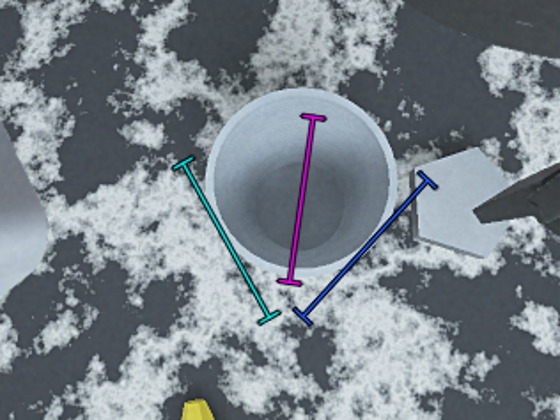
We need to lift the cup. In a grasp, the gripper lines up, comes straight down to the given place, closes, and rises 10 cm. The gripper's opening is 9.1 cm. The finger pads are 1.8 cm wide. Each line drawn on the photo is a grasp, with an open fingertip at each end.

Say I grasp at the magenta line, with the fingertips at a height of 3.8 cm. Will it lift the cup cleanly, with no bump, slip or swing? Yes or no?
Yes
